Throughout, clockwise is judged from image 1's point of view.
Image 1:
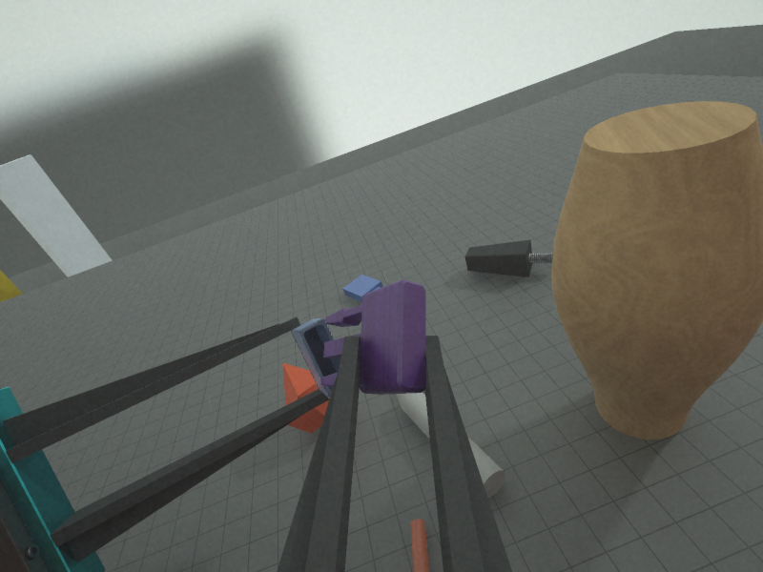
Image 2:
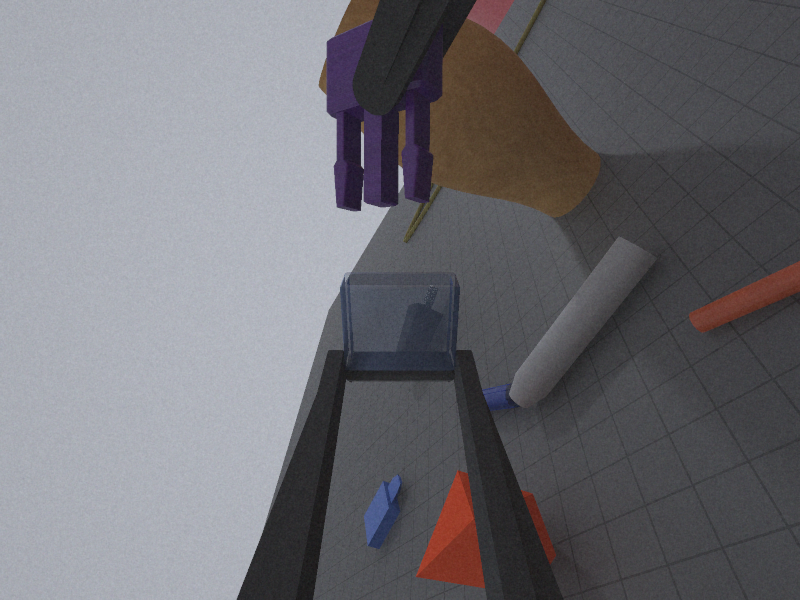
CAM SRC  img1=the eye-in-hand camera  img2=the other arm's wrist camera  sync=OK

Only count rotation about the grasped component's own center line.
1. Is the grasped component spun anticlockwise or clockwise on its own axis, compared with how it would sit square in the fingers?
Clockwise
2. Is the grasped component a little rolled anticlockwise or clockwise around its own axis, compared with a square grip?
Clockwise
